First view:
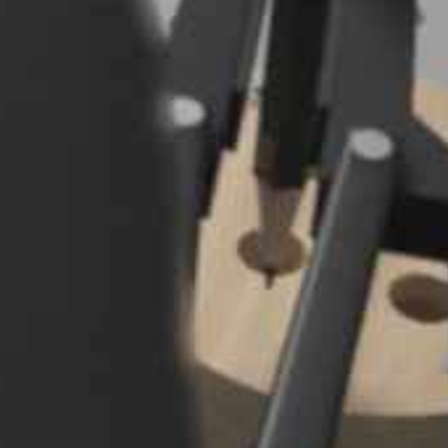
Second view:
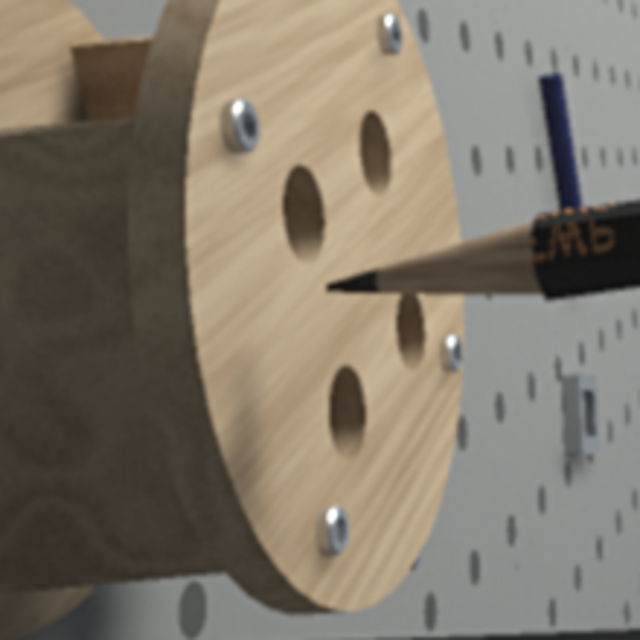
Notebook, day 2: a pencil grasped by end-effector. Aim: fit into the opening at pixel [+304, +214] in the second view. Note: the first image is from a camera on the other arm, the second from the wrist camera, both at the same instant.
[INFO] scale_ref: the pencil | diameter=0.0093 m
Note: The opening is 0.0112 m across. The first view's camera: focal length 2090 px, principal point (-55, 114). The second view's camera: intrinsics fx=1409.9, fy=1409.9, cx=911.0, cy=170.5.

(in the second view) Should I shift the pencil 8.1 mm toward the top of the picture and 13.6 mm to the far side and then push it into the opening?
No. Swing the pencil's back end 3° toward the bottom of the picture and 3° to the near side, pivoting on its leading end. Then make that move, and guide it straight in.
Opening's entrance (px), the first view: (271, 251)
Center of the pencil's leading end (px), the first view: (268, 287)
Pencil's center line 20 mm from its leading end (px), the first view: (281, 182)
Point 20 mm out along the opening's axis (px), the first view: (286, 156)
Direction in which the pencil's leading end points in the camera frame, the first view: [0.00, 0.81, 0.59]
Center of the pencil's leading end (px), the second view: (326, 288)
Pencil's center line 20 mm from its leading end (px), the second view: (524, 260)
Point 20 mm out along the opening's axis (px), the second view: (483, 198)
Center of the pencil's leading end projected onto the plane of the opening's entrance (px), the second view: (255, 294)
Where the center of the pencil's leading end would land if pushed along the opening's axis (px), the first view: (263, 322)

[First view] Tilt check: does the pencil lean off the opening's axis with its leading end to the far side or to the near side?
Near side

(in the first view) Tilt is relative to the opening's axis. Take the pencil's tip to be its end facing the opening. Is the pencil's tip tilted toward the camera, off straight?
Yes.

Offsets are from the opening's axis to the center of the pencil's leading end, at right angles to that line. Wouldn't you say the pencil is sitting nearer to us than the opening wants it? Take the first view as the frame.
Yes
